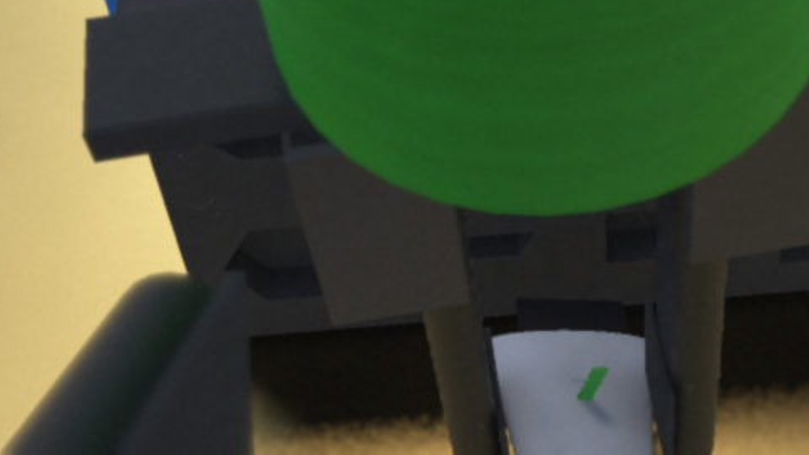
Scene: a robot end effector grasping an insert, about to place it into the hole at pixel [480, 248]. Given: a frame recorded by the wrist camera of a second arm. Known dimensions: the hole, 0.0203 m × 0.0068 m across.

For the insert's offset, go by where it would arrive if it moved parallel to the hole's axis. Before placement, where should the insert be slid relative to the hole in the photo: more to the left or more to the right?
It should be slid more to the left.
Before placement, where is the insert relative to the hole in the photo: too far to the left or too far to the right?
It's too far to the right.
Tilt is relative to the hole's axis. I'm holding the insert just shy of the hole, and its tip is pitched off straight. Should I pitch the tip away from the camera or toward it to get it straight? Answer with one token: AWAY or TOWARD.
AWAY
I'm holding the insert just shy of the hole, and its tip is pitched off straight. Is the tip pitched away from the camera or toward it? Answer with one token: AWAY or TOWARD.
TOWARD
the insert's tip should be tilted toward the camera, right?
no
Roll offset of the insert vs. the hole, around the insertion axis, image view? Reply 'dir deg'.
cw 16
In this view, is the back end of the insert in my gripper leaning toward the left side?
No
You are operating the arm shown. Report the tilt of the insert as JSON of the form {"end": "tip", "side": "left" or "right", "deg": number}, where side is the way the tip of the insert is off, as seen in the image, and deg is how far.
{"end": "tip", "side": "left", "deg": 2}
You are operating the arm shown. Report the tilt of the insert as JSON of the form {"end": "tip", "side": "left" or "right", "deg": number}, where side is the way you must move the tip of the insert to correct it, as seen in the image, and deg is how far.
{"end": "tip", "side": "right", "deg": 2}
